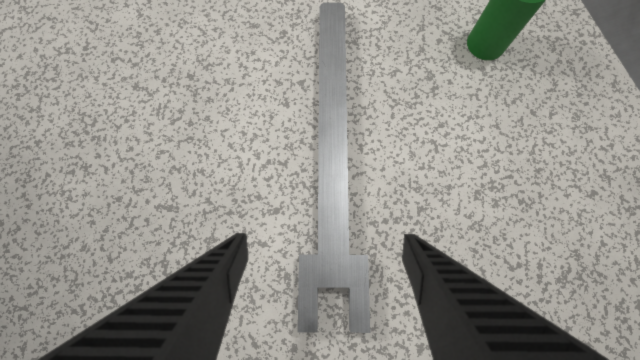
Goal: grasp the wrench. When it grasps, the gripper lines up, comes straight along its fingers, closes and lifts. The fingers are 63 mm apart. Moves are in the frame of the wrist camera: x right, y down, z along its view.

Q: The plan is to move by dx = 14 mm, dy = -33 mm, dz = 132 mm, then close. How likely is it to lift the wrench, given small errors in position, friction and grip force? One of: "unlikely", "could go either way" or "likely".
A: likely
